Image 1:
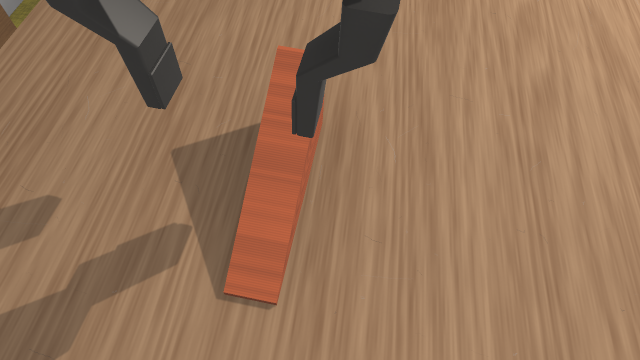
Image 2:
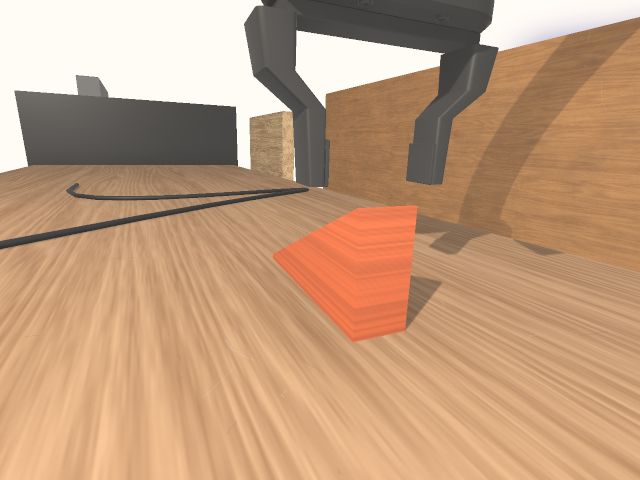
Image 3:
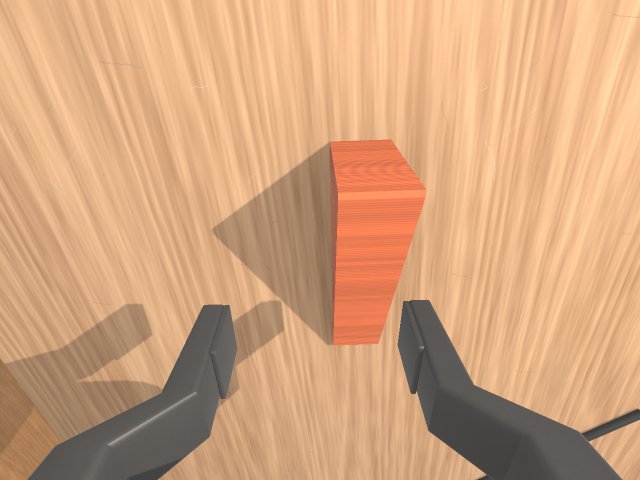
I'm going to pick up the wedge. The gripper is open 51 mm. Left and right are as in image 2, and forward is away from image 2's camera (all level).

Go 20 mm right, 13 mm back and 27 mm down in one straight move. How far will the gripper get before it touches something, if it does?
About 18 mm
